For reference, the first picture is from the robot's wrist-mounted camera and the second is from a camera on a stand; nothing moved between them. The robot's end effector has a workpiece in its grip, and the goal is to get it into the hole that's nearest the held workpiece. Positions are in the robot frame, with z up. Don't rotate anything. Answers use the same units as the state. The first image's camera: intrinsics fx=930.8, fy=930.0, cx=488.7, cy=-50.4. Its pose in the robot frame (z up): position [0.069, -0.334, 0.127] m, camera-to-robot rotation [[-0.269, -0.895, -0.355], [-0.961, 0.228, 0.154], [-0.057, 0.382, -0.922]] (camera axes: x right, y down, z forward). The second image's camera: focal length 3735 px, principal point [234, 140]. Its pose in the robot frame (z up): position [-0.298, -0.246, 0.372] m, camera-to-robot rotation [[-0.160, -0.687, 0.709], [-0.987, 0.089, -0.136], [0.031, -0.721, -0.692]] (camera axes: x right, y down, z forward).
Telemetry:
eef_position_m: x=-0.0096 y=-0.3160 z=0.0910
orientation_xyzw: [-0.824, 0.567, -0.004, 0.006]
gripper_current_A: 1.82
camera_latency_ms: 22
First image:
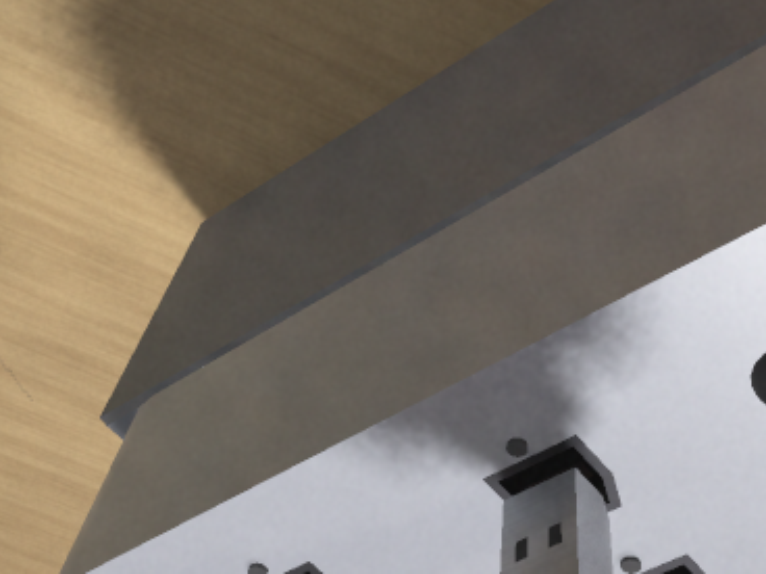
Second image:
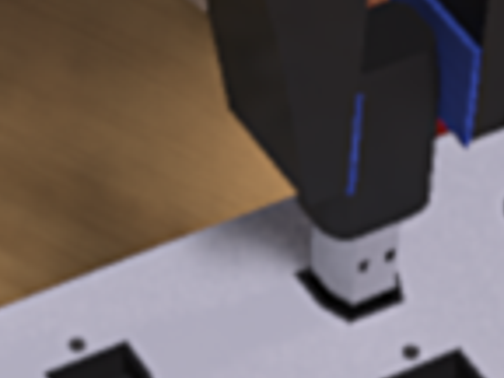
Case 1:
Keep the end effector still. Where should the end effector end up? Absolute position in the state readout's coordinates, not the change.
x=-0.0096 y=-0.3160 z=0.0910
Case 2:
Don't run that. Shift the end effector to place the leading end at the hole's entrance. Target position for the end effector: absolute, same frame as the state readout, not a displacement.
x=-0.0095 y=-0.3158 z=0.0894
